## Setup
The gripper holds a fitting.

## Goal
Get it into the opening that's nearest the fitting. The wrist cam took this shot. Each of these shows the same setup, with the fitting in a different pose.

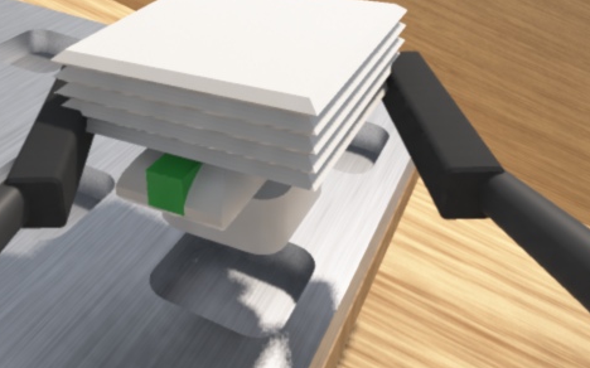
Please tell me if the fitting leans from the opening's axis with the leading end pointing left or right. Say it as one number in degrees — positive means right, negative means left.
+5
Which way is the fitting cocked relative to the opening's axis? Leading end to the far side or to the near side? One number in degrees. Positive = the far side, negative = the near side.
-2
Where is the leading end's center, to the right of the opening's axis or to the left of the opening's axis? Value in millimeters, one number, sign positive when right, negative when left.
+0.4
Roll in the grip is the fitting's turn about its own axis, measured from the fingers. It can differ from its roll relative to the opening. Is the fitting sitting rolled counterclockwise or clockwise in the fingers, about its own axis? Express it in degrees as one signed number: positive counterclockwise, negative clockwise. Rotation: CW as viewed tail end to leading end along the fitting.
-29
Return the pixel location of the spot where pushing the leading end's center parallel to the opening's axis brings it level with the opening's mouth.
(237, 260)

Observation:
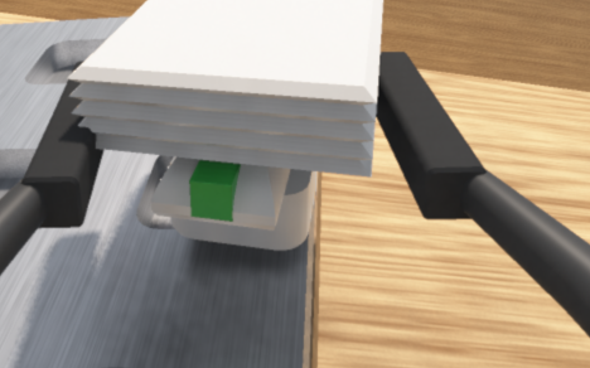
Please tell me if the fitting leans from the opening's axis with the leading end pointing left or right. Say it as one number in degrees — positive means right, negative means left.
-6
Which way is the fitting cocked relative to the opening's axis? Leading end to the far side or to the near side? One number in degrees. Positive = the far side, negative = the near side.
-4
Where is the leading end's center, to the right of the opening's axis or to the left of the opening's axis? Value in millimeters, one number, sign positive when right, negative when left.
+6.4
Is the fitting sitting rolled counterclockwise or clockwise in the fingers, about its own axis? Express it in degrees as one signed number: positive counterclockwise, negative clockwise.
-14
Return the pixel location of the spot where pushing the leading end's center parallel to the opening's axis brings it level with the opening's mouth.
(247, 214)

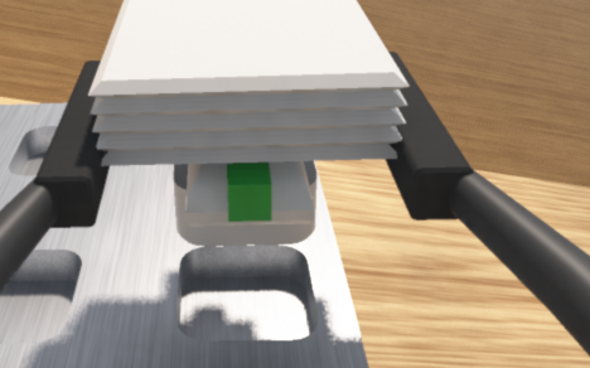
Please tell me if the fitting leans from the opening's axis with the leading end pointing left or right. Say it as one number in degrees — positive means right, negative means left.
0
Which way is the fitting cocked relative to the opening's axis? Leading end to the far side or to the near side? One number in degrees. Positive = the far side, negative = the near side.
0
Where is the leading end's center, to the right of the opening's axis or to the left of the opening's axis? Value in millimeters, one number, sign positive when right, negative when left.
0.0
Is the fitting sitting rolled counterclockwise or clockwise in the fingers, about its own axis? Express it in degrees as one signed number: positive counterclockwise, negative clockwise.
0
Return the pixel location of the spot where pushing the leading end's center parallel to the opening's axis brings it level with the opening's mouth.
(245, 288)

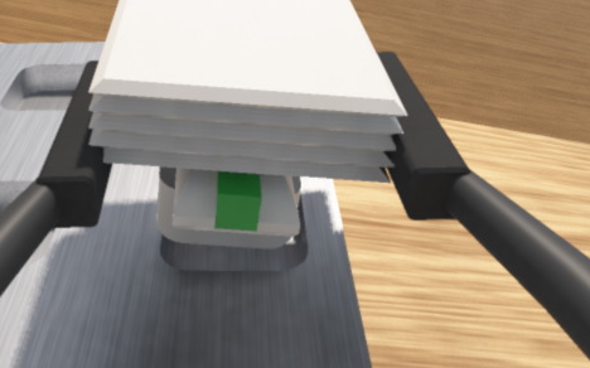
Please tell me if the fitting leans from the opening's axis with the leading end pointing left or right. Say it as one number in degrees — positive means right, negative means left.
-7
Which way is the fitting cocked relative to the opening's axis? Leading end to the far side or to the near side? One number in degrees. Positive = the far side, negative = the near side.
0
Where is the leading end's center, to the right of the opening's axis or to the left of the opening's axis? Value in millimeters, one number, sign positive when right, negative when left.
-1.9
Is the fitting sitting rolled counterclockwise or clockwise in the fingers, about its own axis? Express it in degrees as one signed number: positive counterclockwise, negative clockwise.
0
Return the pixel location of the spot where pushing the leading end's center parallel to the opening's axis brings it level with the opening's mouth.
(224, 219)

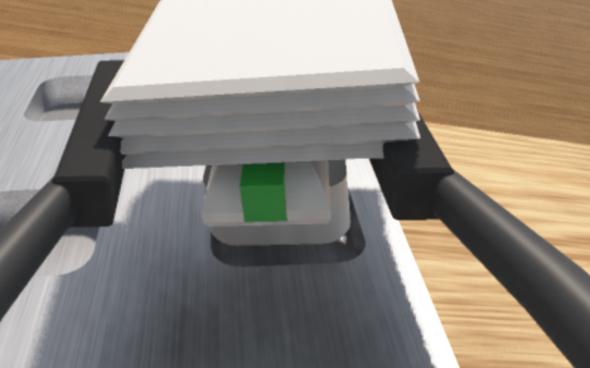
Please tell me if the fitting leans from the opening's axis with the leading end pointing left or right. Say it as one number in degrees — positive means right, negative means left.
+4
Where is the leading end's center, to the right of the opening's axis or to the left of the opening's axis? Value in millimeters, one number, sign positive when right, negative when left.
-0.3
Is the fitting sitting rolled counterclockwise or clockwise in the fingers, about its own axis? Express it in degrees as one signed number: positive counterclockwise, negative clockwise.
-7
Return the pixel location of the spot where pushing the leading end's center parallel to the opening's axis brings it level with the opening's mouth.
(281, 208)

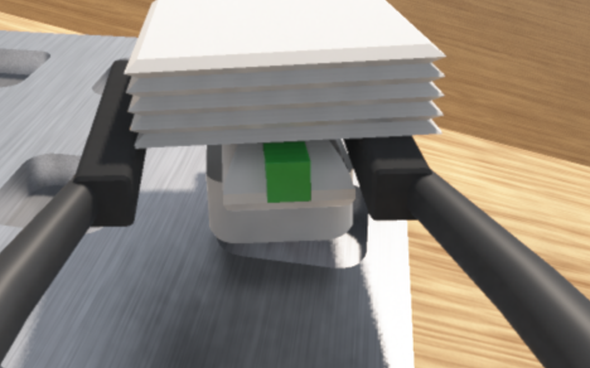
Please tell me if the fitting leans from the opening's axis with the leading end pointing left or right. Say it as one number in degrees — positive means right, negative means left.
+2
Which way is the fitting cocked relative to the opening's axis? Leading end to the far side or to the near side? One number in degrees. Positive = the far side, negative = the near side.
-5
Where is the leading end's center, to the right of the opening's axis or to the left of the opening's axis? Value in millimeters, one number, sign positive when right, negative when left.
-3.4
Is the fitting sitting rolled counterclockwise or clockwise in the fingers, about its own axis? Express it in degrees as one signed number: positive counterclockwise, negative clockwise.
0
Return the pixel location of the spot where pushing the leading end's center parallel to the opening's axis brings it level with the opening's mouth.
(276, 224)

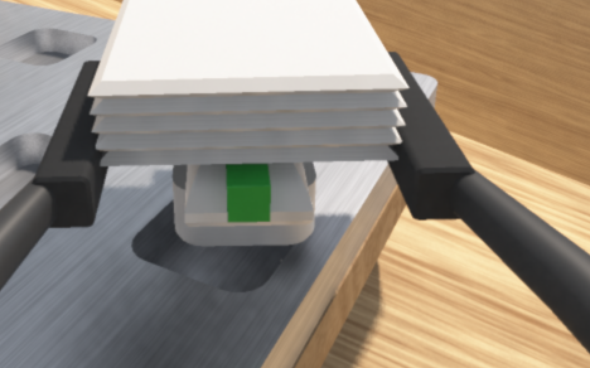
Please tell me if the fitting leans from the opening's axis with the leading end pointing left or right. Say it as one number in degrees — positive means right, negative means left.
0
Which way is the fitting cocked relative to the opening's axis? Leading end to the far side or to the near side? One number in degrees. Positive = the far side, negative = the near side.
0
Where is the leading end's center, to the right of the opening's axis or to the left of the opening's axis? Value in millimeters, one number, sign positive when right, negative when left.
+4.2
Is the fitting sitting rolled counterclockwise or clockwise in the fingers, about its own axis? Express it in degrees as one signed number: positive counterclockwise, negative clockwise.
0
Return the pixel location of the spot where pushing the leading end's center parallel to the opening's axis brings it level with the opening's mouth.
(242, 219)

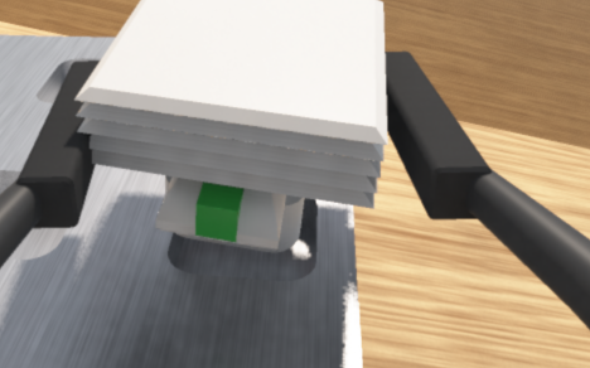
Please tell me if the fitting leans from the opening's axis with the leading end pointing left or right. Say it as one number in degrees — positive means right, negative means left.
-4
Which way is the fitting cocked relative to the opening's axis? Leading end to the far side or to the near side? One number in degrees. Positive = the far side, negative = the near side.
+5
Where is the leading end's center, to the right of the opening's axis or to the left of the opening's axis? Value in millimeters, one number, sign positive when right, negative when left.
-1.2
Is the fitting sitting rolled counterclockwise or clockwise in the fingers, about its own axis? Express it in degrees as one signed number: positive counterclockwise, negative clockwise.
-12
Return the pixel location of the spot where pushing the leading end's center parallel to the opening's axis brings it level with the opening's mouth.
(238, 215)
